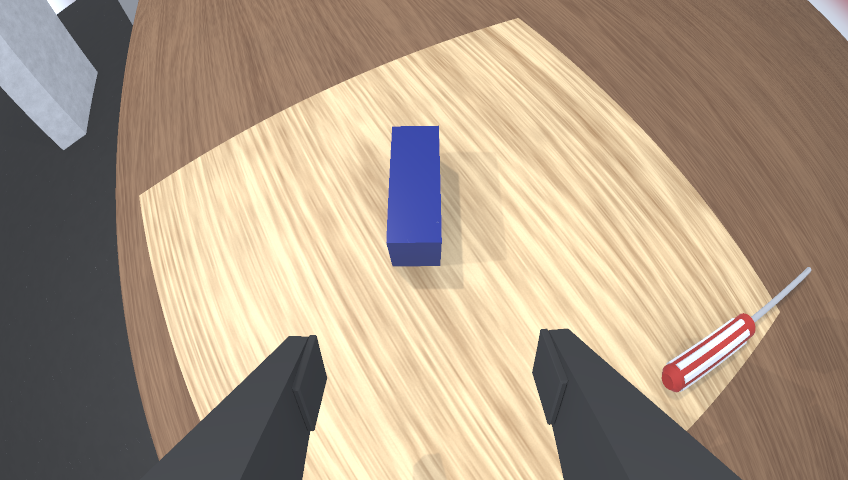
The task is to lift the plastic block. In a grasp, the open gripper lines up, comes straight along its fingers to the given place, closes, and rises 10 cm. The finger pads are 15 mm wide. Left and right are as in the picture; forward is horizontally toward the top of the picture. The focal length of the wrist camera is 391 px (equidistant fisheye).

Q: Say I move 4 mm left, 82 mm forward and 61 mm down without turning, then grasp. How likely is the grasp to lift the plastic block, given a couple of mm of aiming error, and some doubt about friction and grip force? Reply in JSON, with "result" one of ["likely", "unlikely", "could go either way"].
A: {"result": "likely"}

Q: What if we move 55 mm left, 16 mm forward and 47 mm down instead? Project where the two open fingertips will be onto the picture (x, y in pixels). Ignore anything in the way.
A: [229, 324] and [355, 327]

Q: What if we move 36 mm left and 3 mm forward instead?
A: [203, 334] and [392, 340]

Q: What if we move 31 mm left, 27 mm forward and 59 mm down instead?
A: [293, 307] and [419, 306]

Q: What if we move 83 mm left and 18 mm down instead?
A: [128, 342] and [250, 354]
